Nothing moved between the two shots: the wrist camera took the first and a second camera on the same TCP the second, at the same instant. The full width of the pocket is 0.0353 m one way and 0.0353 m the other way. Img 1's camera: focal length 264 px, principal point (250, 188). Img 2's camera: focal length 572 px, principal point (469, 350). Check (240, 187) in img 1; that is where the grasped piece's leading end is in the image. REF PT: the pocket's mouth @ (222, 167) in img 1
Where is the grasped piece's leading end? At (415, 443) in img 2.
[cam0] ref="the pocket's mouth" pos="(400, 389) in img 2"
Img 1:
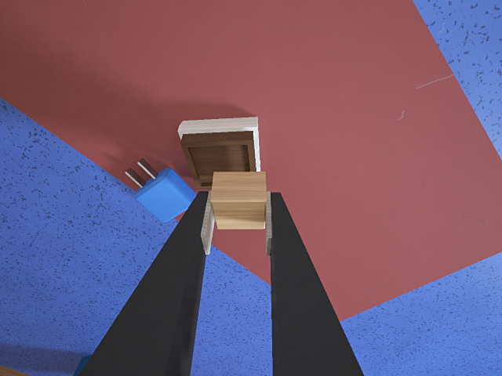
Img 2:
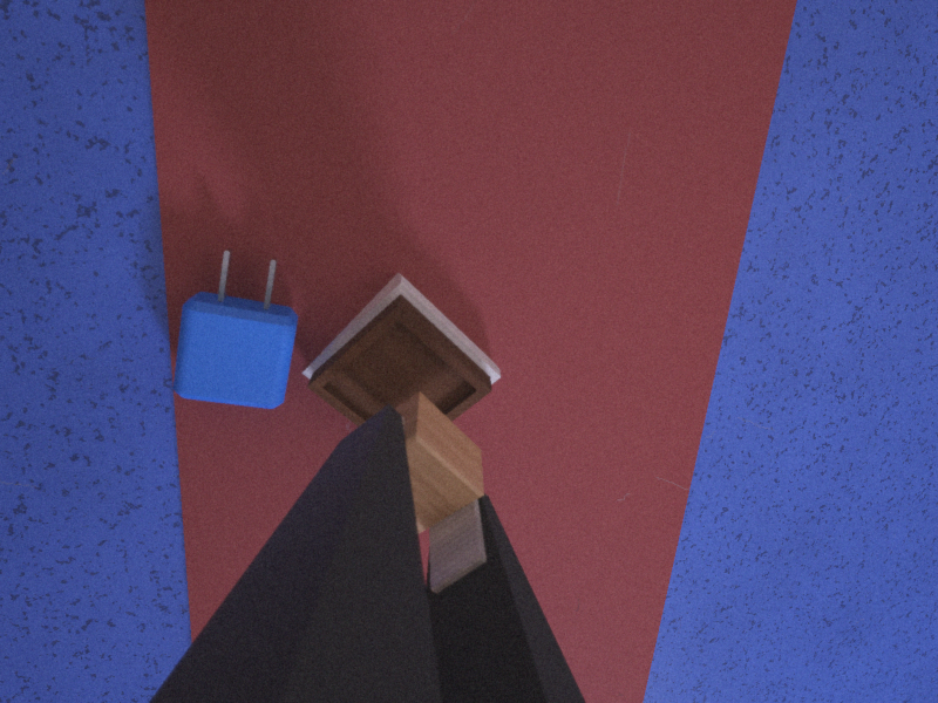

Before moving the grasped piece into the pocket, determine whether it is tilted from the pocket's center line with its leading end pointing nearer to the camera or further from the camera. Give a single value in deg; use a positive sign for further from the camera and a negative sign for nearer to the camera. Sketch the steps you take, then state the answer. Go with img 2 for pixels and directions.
If it were straight, the grasped piece would be seen about 39° from end-on
It's seen about 40° from end-on
Its tail end leans 40 - 39 = 1° further from the camera, so its leading end points nearer to the camera
Final answer: -1
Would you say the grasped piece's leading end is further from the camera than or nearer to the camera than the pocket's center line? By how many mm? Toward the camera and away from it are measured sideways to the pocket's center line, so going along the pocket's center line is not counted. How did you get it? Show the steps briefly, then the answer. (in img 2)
Img 2: leading end at (415, 443), pocket at (400, 389)
Img 1: leading end at (240, 187), pocket at (222, 167)
Let g be the gap along the axis, d the offset away from img 2's camera, and s the offset to the right in img 2
s ≈ 6.6 mm
In img 2 it looks 16.2 mm out along the axis: 0.55 g + 0.83 d - 0.03 s = 16.2
In img 1 it looks 12.7 mm across the axis (right is positive): 0.81 d + 0.59 s = 12.7
Solving: g = 13.4 mm, d = 10.9 mm
Final answer: Further, 10.9 mm
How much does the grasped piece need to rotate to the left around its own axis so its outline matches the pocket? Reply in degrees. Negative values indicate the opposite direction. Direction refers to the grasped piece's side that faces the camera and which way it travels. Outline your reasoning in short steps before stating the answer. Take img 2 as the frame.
Across its leading end, its midline runs from (383, 464) to (449, 421)
Matched to the pocket, that would run from (385, 466) to (447, 419)
So it's rolled about 4° to the right
Final answer: 4
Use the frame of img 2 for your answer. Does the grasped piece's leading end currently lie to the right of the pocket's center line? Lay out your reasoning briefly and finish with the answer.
Leading end at (415, 443), pocket at (400, 389)
Gap along the axis ≈ 13.3 mm
Pushed straight in, it lands at (417, 418)
Its miss has a component of 20.3 px to the right
Scale that way ≈ 3.06 px/mm
Offset = 20.3 / 3.06 = 6.6 mm
Final answer: Yes
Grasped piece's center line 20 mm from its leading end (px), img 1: (239, 214)
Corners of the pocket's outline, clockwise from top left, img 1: (187, 147), (247, 144), (251, 184), (200, 186)
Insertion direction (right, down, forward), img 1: [0.02, -0.76, 0.65]
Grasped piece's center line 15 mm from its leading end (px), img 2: (412, 477)
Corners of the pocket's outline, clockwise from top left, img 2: (322, 387), (398, 319), (477, 390), (401, 449)
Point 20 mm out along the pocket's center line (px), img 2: (395, 426)
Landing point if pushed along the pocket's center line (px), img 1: (241, 171)
